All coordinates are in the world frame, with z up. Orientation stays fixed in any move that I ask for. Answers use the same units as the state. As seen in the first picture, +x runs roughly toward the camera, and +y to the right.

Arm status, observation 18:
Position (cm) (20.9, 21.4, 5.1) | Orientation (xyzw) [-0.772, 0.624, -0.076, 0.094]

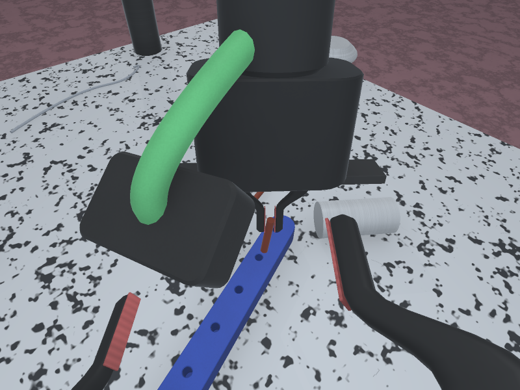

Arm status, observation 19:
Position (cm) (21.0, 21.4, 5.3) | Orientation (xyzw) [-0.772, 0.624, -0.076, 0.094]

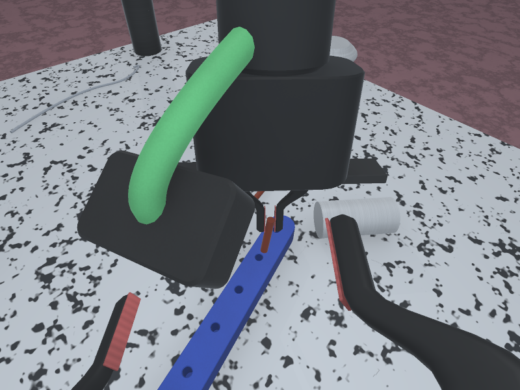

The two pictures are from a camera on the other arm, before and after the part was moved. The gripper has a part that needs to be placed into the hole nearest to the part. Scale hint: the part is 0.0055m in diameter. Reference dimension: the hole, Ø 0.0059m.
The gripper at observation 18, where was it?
(20.9, 21.4, 5.1)

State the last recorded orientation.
[-0.772, 0.624, -0.076, 0.094]
